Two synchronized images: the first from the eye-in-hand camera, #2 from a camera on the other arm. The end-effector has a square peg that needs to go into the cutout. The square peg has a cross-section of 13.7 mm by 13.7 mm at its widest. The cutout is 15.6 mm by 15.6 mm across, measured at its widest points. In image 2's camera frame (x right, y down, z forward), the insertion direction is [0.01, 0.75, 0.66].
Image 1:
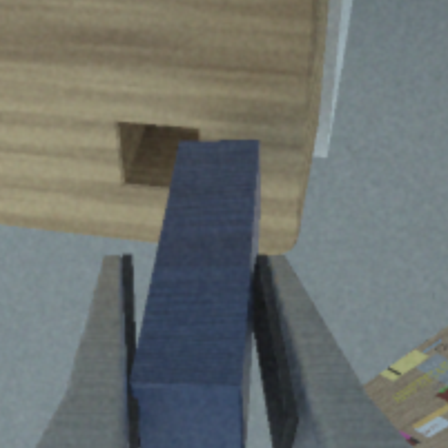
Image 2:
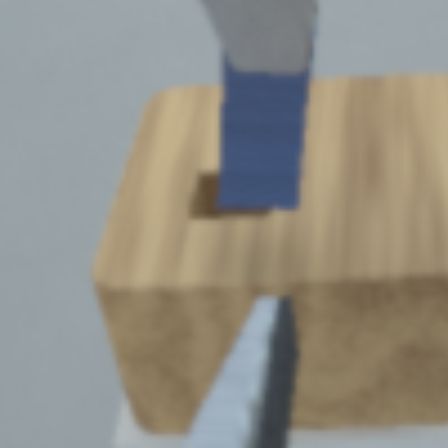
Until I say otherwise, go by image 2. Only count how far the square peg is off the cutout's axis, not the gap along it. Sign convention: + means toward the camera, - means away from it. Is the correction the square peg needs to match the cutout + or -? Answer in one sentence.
The correction is -.
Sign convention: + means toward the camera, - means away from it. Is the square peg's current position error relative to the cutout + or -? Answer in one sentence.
The error is +.
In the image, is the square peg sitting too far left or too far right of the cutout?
Right
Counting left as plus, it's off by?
-4.8 mm
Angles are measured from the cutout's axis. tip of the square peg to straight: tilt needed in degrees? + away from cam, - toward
-8°
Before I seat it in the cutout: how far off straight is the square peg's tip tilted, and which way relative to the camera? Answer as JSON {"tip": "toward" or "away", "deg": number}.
{"tip": "away", "deg": 8}
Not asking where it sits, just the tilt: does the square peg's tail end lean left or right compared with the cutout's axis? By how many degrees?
right, 8 degrees
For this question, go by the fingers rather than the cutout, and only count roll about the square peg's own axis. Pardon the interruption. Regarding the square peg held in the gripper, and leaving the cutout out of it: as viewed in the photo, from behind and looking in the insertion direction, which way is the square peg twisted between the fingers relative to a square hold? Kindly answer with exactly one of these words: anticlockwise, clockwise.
anticlockwise
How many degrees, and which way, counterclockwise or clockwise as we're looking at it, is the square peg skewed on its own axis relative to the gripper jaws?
7 degrees counterclockwise
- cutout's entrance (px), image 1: (159, 158)
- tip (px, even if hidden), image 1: (221, 173)
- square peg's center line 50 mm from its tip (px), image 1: (196, 363)
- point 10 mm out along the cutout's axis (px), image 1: (147, 192)
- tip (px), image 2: (259, 184)
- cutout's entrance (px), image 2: (233, 192)
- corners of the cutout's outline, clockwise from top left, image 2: (199, 171), (277, 167), (270, 214), (188, 218)
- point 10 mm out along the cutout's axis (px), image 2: (227, 148)
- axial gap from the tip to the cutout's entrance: 11.1 mm
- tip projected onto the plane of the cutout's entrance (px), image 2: (266, 234)
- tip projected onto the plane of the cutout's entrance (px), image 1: (231, 134)
